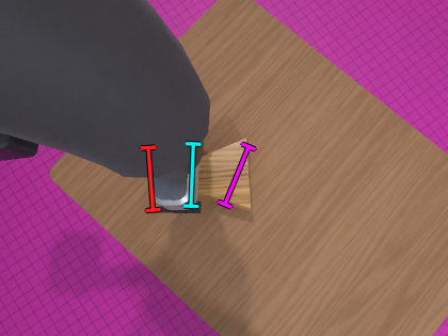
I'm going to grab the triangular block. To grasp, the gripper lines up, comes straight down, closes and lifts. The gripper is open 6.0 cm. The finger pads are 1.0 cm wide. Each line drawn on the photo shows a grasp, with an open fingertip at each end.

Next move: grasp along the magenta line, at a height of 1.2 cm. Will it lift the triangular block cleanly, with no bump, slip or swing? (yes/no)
no
